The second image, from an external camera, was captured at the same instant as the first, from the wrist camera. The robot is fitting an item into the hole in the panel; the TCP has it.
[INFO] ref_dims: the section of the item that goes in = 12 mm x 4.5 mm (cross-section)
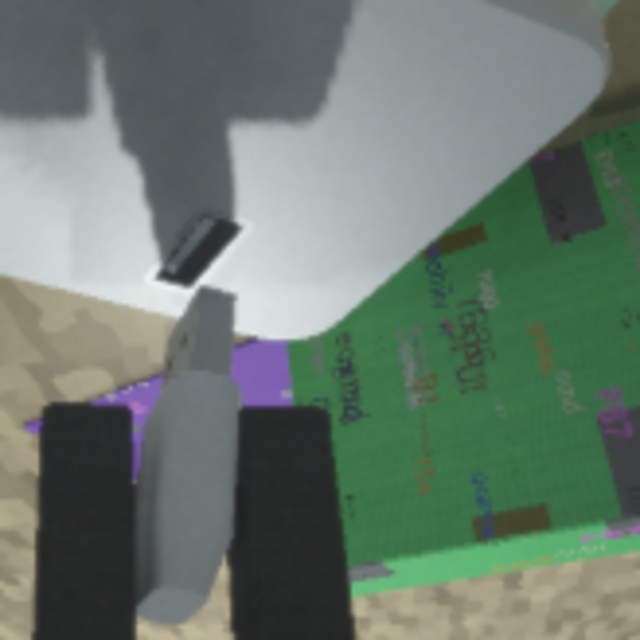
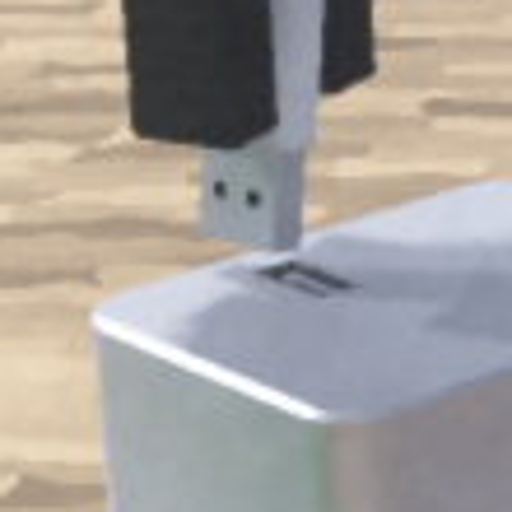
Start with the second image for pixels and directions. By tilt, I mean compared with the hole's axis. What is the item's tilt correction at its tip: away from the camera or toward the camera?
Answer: The tip needs 4.5° away from the camera.
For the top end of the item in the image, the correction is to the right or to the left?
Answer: left
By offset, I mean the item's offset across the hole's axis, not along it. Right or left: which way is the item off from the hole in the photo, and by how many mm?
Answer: Left, 5.9 mm
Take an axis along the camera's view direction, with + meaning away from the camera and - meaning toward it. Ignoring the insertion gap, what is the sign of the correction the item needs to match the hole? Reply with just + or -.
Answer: -
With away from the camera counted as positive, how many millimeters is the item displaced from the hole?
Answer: 2.8 mm
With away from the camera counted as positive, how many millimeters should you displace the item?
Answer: -2.8 mm
